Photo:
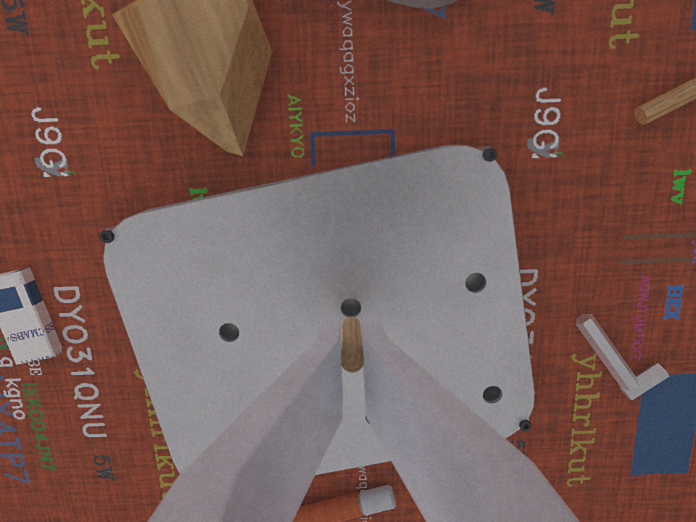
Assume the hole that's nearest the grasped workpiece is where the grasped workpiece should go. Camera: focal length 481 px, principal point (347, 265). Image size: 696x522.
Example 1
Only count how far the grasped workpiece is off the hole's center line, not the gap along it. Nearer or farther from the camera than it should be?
farther
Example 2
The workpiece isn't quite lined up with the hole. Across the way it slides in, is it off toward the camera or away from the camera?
away
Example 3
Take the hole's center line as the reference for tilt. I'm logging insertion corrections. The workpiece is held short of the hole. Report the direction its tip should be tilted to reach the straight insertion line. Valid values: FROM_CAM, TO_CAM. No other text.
TO_CAM
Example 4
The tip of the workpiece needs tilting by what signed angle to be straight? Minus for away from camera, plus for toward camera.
+6°
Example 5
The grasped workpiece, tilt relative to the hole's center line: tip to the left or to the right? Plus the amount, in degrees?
0 degrees
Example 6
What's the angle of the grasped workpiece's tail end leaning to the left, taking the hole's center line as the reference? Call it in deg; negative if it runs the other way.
0
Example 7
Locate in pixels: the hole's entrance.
(350, 308)
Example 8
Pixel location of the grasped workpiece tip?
(351, 325)
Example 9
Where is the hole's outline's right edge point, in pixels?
(361, 307)
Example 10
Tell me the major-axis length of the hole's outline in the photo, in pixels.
21 px
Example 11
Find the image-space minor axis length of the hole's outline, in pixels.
19 px
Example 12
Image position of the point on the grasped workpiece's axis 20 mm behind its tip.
(352, 344)
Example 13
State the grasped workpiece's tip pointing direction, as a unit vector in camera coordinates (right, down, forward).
[0.00, -0.16, 0.99]
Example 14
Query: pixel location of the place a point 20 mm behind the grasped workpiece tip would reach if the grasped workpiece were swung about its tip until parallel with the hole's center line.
(352, 350)
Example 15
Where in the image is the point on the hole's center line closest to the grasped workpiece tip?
(351, 317)
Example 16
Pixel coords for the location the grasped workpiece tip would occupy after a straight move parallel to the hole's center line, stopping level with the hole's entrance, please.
(351, 316)
